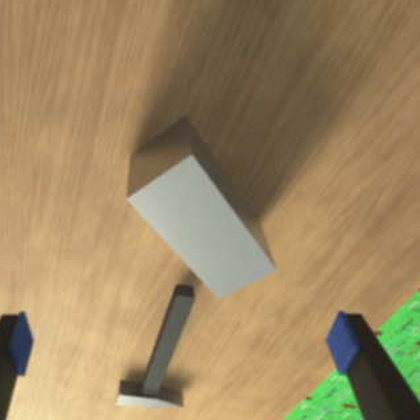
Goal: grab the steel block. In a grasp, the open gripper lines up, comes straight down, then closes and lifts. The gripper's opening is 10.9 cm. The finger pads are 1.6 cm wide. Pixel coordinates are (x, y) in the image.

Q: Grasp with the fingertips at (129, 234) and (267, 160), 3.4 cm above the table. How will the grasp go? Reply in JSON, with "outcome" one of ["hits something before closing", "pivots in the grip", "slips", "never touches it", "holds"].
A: {"outcome": "pivots in the grip"}
